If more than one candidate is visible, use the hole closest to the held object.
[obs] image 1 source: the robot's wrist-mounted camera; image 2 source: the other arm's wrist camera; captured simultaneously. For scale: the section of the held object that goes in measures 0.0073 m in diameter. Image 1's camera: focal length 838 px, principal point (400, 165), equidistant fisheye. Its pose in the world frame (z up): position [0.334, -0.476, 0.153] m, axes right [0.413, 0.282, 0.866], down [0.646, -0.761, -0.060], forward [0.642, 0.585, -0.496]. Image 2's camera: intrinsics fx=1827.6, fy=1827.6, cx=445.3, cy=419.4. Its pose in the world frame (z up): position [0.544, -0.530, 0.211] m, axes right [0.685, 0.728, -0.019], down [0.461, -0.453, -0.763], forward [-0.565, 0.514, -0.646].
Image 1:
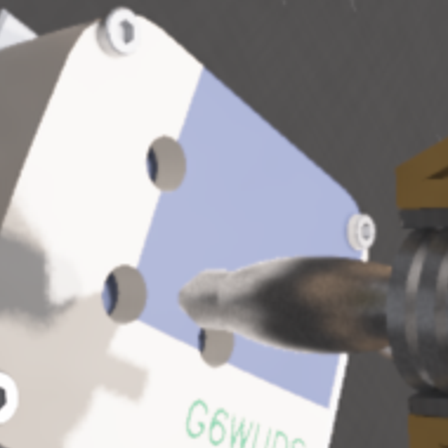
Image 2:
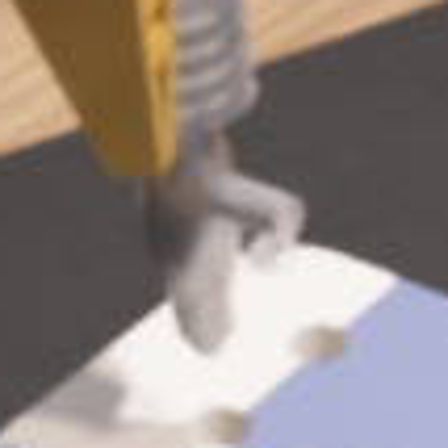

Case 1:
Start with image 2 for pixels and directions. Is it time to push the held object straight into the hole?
Yes. It's lined up and straight, so push it straight in.
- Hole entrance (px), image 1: (124, 294)
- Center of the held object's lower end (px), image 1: (186, 298)
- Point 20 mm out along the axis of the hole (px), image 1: (234, 301)
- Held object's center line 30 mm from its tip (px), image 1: (391, 307)
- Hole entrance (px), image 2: (218, 427)
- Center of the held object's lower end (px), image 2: (208, 350)
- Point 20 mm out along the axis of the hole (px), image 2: (201, 295)
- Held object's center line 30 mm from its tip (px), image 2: (180, 130)
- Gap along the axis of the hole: 1.20 cm
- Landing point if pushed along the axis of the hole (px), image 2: (218, 427)
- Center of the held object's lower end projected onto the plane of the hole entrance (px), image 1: (124, 294)
